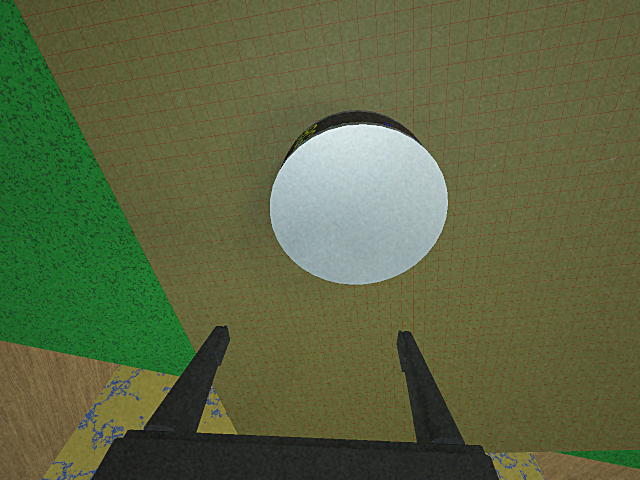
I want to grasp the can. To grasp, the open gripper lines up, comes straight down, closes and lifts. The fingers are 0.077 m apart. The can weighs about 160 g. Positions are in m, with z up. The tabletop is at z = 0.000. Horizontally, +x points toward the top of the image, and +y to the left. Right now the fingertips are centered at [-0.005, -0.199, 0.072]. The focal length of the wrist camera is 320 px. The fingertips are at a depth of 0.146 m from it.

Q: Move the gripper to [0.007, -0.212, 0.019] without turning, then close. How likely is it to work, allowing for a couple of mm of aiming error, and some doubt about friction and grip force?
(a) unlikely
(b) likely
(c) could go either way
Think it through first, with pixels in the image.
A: Open fingertips: [274, 248] and [407, 251]
Their height above the table: 0.019 m
Way in: a finger hits the can at [414, 264].
Answer: a
